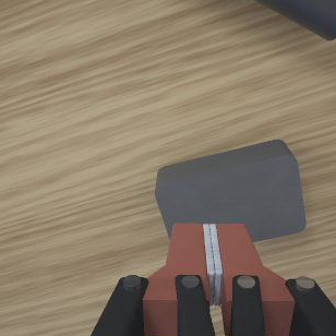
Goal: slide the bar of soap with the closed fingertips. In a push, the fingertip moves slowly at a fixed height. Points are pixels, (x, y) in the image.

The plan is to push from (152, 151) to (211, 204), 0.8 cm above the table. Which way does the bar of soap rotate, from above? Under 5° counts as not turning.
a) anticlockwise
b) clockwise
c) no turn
a
